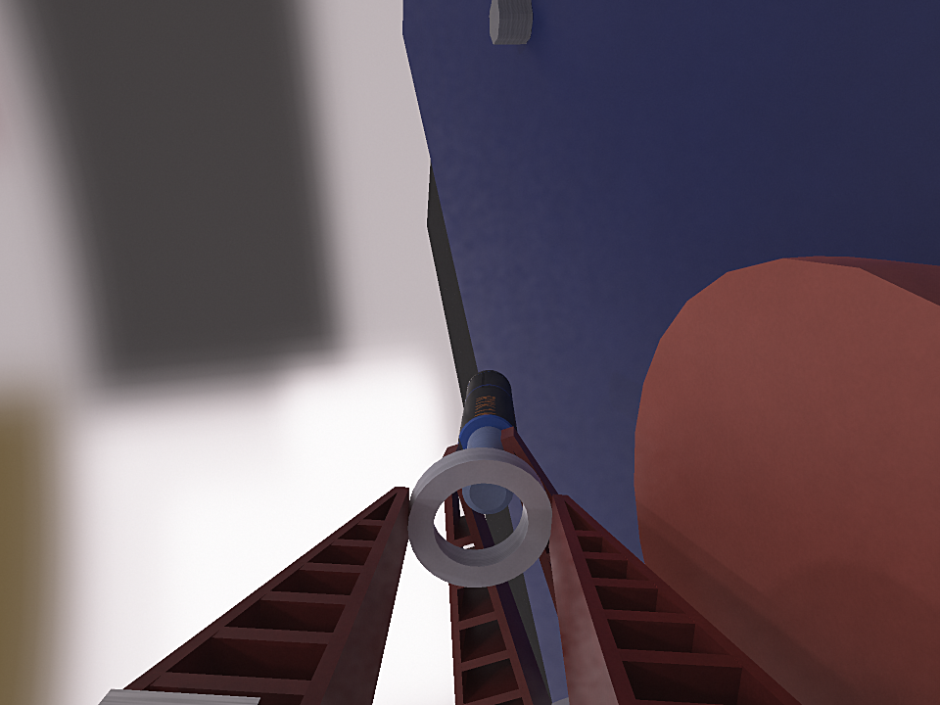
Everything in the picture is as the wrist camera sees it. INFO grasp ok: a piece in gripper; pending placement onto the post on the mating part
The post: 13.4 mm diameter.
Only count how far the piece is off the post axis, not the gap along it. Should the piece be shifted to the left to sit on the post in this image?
No
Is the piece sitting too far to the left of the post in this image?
Yes
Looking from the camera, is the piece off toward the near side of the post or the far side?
Far side
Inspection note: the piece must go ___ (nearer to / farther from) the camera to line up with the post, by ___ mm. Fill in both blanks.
Nearer to, 3 mm
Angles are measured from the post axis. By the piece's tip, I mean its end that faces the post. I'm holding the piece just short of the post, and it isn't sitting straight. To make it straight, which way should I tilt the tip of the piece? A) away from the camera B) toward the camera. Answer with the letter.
A
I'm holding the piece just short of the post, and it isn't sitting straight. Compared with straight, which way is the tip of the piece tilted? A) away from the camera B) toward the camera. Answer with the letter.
B
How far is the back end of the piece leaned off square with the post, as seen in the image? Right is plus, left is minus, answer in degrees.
8°
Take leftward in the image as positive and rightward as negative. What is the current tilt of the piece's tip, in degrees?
8°
